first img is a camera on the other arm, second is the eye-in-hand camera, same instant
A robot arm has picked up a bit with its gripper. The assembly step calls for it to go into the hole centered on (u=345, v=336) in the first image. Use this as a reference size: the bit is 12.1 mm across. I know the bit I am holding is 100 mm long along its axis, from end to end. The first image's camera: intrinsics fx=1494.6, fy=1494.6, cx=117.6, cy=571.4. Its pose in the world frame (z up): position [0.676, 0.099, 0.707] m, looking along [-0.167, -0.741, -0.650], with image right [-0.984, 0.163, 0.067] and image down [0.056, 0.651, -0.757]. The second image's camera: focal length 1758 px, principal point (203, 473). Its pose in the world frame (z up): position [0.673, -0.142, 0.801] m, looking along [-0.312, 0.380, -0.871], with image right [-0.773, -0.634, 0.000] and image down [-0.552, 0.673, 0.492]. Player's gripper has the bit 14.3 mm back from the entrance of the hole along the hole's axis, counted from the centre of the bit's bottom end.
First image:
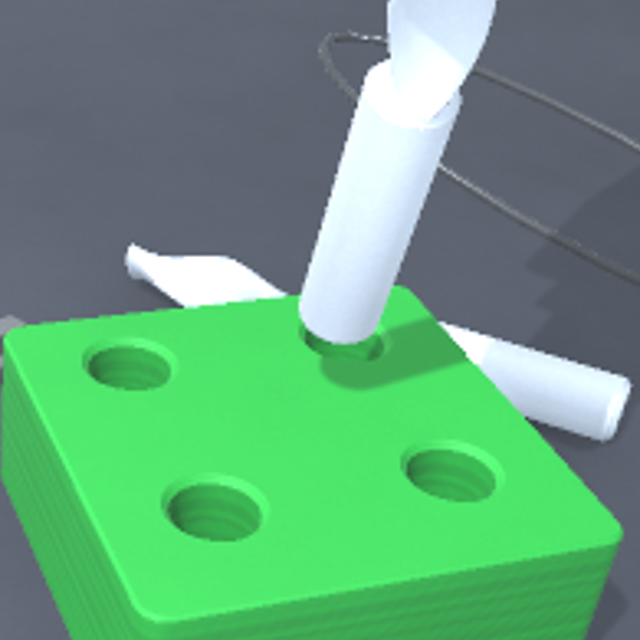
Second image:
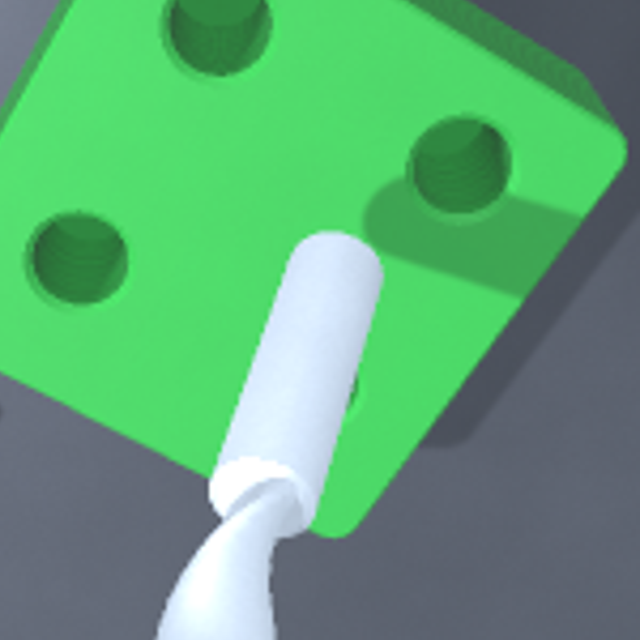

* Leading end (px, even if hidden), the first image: (337, 316)
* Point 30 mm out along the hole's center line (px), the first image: (378, 166)
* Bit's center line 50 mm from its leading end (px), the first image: (426, 52)
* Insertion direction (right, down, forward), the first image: [-0.07, 0.76, 0.65]
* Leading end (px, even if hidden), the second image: (337, 265)
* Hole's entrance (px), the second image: (463, 170)
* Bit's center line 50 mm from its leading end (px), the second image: (249, 540)
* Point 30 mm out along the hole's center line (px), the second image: (496, 257)
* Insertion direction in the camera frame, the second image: [0.00, -0.49, 0.87]
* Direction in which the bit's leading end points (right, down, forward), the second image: [0.24, -0.67, 0.70]
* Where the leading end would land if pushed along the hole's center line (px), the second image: (330, 224)
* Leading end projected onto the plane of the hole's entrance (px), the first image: (322, 396)
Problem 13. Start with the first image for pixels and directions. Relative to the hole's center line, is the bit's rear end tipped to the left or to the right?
Right
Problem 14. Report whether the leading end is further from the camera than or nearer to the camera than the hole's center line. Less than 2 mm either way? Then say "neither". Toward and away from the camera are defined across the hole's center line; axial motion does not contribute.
Nearer
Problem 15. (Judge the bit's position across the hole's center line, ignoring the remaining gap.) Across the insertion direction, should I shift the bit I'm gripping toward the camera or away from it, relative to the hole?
I should shift it away from the camera.
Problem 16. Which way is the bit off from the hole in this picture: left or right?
left
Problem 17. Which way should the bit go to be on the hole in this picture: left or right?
right
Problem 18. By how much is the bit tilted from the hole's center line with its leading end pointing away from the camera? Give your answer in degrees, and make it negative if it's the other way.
+19.5
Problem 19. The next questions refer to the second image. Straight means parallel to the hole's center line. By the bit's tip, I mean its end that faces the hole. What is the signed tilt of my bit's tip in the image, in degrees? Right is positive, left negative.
17.8°
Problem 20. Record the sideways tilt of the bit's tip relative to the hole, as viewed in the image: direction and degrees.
Right, 17.8°
